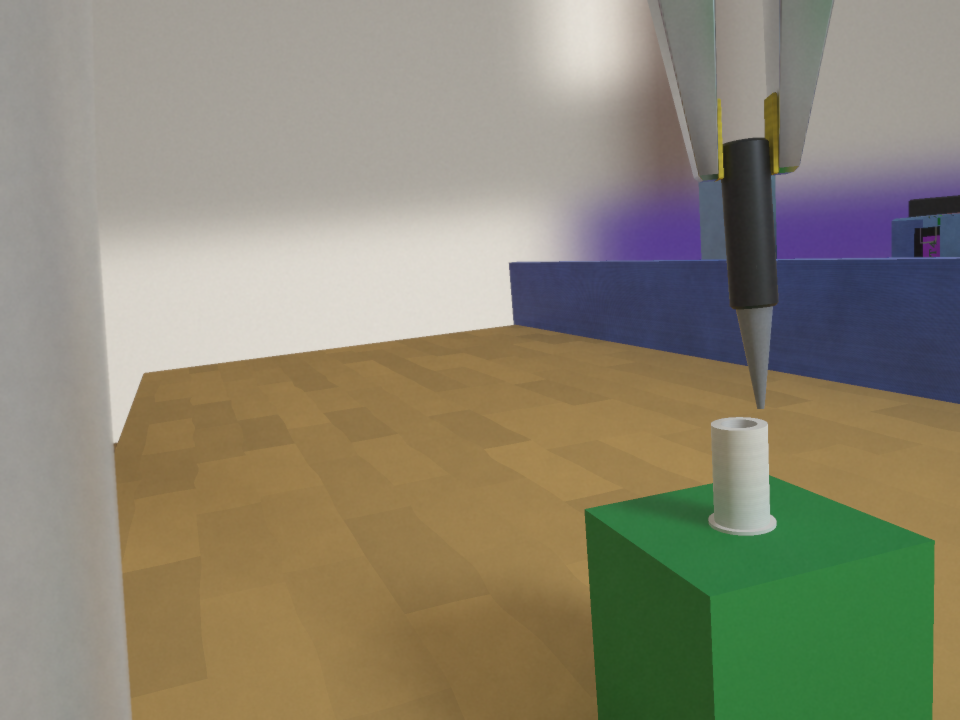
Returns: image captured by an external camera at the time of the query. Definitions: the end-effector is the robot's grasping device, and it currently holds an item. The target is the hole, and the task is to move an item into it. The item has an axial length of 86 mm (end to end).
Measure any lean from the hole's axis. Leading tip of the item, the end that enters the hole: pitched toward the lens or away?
Toward the lens

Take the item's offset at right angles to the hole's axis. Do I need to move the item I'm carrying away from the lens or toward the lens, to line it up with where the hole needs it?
I need to move it away from the lens.

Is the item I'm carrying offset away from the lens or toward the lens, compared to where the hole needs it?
It's offset toward the lens.

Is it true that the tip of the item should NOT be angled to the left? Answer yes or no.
no

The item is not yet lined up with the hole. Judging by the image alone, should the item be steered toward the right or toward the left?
Toward the left

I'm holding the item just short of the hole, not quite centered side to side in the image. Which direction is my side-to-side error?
Rightward.

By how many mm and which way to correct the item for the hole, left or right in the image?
7.0 mm left
